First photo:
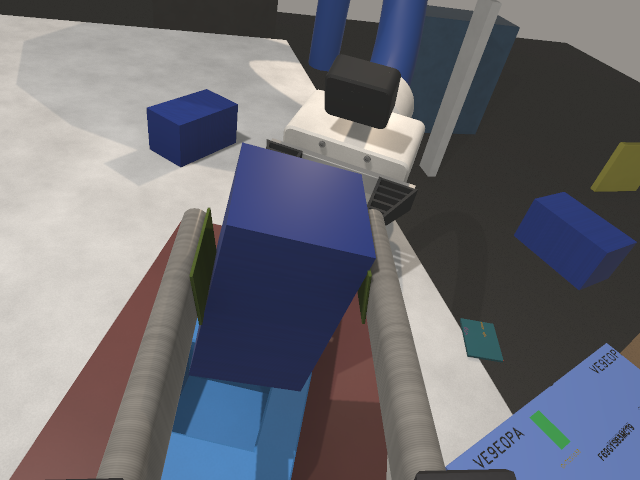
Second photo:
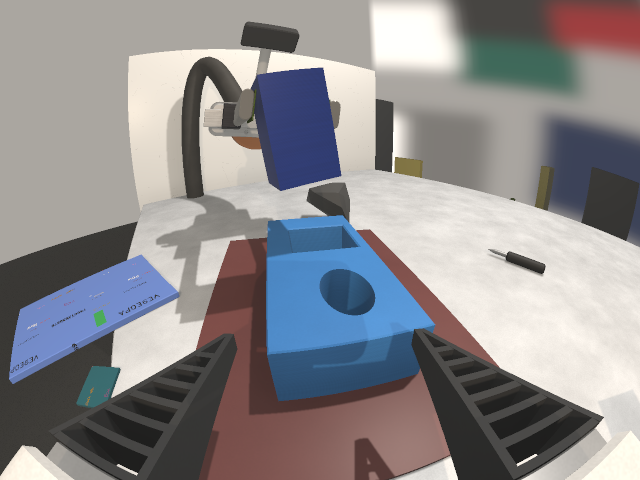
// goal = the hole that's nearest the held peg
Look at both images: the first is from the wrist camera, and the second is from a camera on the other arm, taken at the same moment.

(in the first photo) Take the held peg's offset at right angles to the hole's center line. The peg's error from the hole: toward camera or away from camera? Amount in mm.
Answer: Toward camera, 3 mm.
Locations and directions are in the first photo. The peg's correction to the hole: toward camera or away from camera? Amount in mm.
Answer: Away from camera, 3 mm.
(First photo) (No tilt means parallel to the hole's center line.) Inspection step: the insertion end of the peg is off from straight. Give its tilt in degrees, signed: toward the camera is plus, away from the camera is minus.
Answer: -2.0°
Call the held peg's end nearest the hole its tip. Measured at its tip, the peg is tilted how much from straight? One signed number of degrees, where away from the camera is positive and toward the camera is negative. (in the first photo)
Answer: +2.0°
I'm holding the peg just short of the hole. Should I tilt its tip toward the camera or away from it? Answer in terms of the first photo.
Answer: Toward the camera.
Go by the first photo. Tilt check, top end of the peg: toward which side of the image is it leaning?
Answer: Right
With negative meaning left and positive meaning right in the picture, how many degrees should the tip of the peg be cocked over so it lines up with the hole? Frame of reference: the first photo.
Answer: 8.6°
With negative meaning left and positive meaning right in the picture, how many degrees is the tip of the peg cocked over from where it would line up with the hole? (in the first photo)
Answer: -8.6°
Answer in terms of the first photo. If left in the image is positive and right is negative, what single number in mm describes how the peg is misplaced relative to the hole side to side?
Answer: -12 mm
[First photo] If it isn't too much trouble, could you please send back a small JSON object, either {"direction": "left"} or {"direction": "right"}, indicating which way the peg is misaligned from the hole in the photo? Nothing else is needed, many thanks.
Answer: {"direction": "right"}
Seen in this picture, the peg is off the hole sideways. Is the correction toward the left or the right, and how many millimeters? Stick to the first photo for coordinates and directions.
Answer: Toward the left, 12 mm
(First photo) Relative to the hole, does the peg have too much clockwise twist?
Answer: No.
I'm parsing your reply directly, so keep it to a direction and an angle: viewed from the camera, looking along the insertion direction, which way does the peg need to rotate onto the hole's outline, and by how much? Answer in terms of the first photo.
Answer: clockwise 10.9°
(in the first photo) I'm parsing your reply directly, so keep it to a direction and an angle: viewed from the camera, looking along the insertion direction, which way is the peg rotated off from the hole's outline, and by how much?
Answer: counterclockwise 10.9°
